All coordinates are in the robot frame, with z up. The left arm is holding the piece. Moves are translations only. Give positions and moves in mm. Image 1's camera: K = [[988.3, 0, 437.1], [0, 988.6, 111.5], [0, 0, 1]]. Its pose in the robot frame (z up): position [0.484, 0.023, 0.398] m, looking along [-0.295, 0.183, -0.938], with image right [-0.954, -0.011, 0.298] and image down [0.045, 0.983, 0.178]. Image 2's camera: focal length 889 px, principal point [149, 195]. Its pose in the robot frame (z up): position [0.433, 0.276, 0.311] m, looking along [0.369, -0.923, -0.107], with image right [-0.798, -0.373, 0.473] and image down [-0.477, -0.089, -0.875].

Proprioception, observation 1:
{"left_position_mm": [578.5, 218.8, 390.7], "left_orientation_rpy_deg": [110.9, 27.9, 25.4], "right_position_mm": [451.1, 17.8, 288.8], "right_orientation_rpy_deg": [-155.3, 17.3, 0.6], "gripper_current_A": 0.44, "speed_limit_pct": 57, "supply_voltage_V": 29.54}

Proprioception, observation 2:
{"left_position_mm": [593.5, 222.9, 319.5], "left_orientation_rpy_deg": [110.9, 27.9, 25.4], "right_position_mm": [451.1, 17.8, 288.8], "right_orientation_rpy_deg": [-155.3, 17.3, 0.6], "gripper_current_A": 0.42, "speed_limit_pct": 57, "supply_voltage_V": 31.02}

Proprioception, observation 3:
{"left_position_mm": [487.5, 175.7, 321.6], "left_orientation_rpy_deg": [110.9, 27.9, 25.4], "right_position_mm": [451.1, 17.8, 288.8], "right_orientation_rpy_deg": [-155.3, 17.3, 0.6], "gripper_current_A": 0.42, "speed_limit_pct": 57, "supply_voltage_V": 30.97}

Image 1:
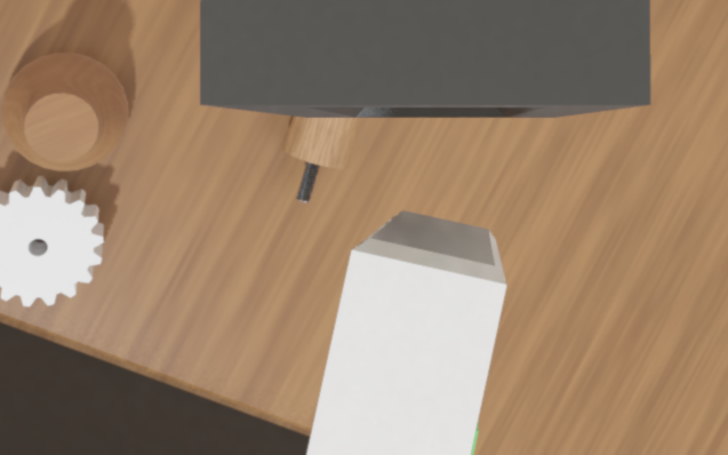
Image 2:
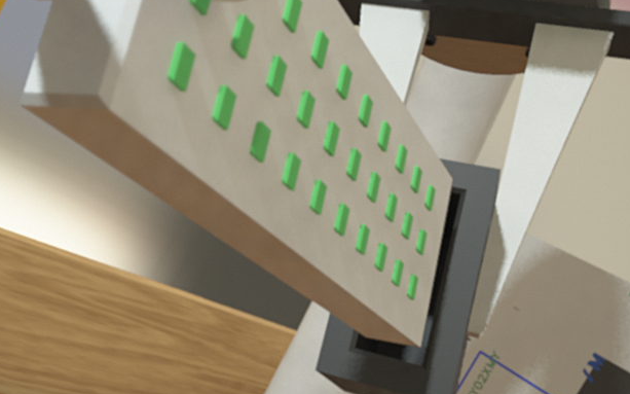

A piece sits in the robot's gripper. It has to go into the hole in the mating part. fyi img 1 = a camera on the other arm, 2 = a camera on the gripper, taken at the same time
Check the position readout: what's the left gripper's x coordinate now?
487.5 mm
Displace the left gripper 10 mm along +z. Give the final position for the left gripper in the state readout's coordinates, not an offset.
[487.5, 175.7, 331.6]
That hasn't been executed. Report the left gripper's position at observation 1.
[578.5, 218.8, 390.7]
